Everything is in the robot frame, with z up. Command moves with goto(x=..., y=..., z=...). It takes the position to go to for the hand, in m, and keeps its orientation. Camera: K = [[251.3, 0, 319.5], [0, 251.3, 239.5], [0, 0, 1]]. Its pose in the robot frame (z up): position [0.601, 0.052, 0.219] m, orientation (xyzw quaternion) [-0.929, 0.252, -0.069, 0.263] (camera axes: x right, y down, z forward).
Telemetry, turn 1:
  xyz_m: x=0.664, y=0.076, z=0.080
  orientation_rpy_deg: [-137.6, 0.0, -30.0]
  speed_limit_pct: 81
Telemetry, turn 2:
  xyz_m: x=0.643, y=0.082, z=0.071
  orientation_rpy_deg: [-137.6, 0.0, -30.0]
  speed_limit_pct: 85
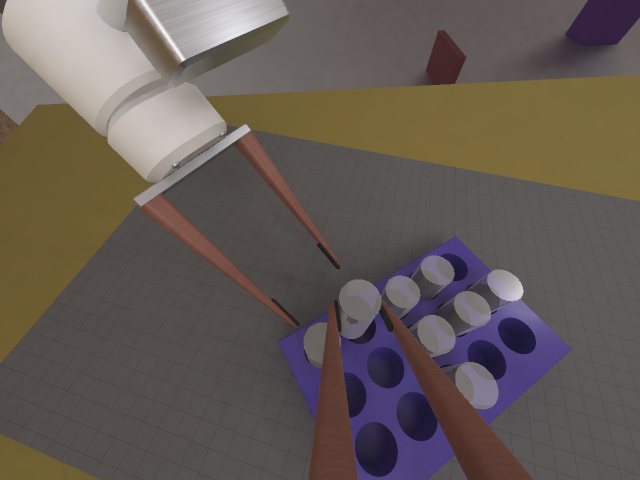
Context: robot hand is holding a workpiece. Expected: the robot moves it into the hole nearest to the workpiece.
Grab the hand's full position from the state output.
x=0.643, y=0.082, z=0.071
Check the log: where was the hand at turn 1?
x=0.664, y=0.076, z=0.080
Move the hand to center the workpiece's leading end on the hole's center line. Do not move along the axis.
goto(x=0.648, y=0.078, z=0.071)
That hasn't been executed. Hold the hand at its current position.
goto(x=0.643, y=0.082, z=0.071)
